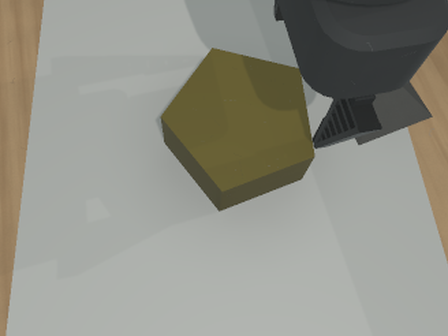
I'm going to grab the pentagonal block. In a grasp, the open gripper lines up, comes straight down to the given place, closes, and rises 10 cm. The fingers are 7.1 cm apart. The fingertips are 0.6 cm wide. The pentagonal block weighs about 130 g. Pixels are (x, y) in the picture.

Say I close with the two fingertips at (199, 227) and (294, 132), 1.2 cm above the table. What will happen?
A finger hits the pentagonal block on the way in.
